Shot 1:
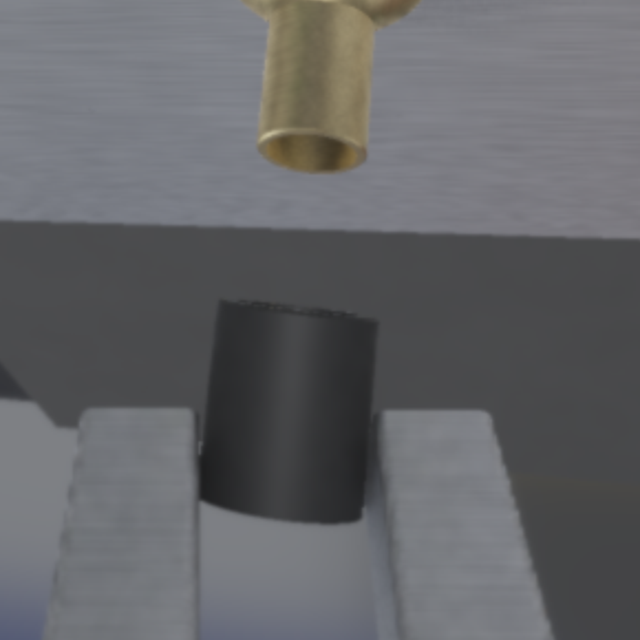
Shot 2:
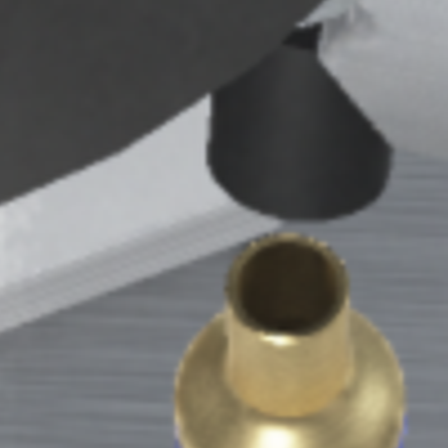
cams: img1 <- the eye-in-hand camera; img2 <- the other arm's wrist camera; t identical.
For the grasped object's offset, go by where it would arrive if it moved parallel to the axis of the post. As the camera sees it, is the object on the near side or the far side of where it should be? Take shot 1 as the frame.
the far side
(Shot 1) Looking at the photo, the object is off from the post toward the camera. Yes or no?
No
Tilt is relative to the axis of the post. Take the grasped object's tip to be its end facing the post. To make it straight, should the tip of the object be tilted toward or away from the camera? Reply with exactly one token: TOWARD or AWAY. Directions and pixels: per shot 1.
AWAY
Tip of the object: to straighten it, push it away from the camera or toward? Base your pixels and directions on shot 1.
Away
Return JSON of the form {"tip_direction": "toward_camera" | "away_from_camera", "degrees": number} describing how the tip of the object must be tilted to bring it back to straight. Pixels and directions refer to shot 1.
{"tip_direction": "away_from_camera", "degrees": 19}
